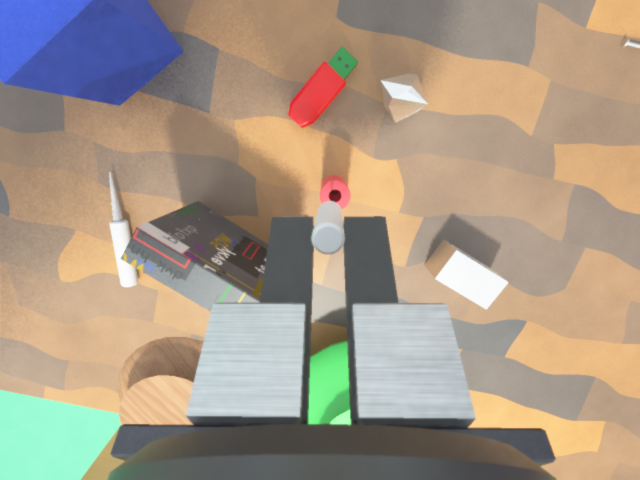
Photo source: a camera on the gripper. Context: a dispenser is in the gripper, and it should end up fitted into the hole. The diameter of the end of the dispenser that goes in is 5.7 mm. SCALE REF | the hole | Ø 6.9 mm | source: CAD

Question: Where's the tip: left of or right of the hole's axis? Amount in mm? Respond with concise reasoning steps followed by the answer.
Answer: Tip at (330, 201), hole at (335, 195)
Gap along the axis ≈ 6.7 mm
Pushed straight in, it lands at (330, 199)
Its miss has a component of 4.7 px left
Scale that way ≈ 1.91 px/mm
Offset = 4.7 / 1.91 = 2.5 mm
Answer: 2.5 mm left

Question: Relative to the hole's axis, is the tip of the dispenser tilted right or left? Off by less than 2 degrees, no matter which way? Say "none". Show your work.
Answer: Tip at (330, 201)
50 mm back along its center line: (329, 223)
If it were straight, that would be at (331, 222)
The difference has a component of 2.2 px left
At about 2.74 px/mm, that's 2.2 / 2.74 = 0.8 mm
Its rear end leans asin(0.8 / 50) = 1° that way, so its tip points right
Answer: none

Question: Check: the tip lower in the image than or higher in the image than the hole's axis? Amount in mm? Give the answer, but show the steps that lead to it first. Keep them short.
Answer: Tip at (330, 201), hole at (335, 195)
Gap along the axis ≈ 6.7 mm
Pushed straight in, it lands at (330, 199)
Its miss has a component of 3.5 px down in the image
Scale that way ≈ 1.9 px/mm
Offset = 3.5 / 1.9 = 1.8 mm
Answer: 1.8 mm lower
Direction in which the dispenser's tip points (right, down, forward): [0.04, -0.27, 0.96]
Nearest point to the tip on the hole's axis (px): (335, 197)
